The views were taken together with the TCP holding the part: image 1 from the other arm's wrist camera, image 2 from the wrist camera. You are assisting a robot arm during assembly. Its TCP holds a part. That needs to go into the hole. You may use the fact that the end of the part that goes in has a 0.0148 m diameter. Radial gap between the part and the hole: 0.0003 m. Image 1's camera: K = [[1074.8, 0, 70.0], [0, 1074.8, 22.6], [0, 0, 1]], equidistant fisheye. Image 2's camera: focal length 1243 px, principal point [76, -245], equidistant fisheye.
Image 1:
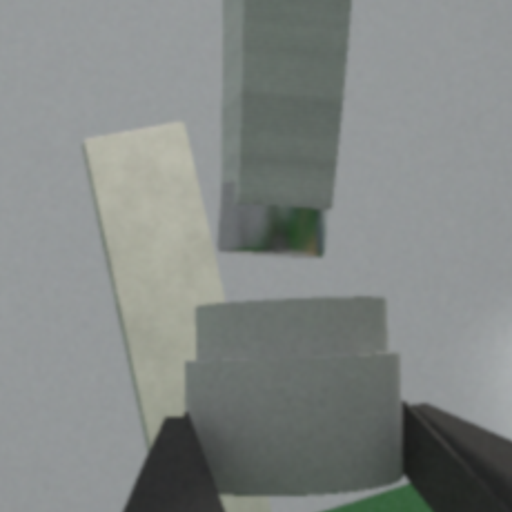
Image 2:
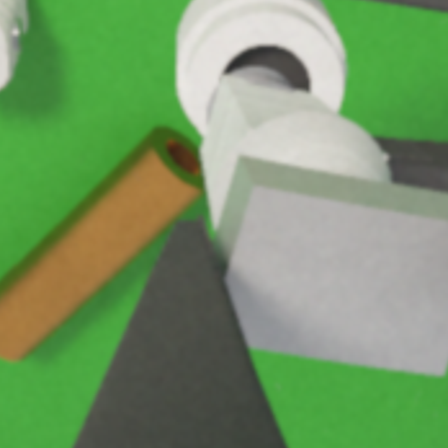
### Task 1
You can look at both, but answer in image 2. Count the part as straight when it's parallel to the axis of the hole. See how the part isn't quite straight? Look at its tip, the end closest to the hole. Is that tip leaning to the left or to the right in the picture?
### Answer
Left
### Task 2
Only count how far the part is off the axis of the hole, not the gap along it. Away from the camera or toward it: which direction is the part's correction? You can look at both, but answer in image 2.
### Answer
Toward the camera.
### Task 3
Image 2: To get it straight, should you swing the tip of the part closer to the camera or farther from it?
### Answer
closer
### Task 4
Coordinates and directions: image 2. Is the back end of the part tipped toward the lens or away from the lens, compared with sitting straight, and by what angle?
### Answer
Toward the lens, 2°
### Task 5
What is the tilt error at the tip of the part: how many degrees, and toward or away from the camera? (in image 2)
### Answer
2° away from the camera
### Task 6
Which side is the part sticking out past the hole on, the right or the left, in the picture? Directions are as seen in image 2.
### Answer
left
